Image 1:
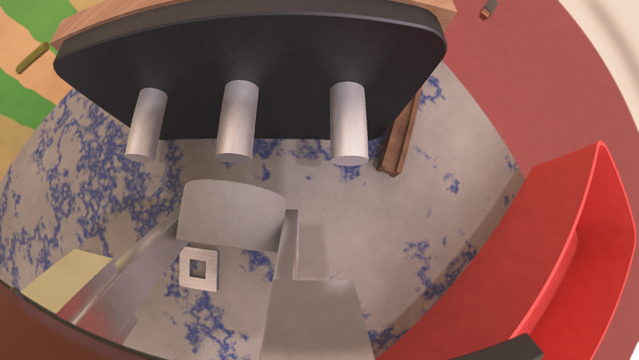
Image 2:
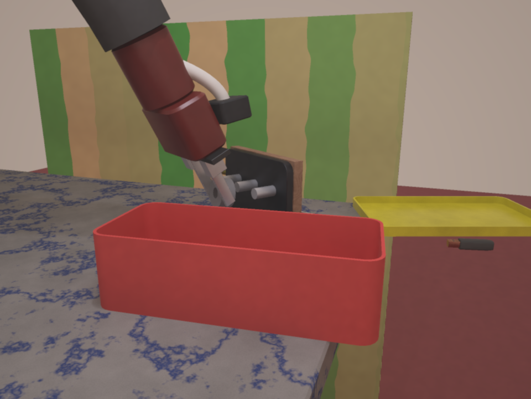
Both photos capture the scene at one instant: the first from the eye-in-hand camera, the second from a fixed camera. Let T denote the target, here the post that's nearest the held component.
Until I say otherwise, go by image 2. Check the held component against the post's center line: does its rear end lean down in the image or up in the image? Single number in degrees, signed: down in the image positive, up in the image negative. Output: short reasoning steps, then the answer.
Leading end at (228, 192)
10 mm back along its center line: (221, 192)
If it were straight, that would be at (221, 193)
The difference has a component of 1.0 px up in the image
At about 0.84 px/mm, that's 1.0 / 0.84 = 1.2 mm
Its rear end leans asin(1.2 / 10) = 7° that way, so its leading end points down in the image
=> -7
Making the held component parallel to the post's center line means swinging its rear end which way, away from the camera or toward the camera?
Toward
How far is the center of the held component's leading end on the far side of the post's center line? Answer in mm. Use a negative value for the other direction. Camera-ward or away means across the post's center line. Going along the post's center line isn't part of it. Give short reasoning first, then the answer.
Image 2: leading end at (228, 192), post at (236, 187)
Image 1: leading end at (235, 195), post at (233, 158)
Let g be the gap along the axis, d the offset away from image 2's camera, and s the offset downward in image 2
s ≈ 5.0 mm
In image 2 it looks 10.5 mm out along the axis: 0.87 g + 0.5 d = 10.5
In image 1 it looks 1.6 mm across the axis (right is positive): -0.84 d + 0.54 s = 1.6
Solving: g = 11.3 mm, d = 1.3 mm
=> +1.3
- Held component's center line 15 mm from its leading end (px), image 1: (229, 238)
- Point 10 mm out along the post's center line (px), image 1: (231, 188)
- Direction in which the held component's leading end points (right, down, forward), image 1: [0.06, -0.95, 0.31]
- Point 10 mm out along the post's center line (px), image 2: (229, 188)
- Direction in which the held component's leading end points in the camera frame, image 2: [0.85, -0.03, 0.53]
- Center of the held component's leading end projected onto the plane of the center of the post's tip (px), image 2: (236, 191)
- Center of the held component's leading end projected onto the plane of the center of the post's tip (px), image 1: (237, 162)
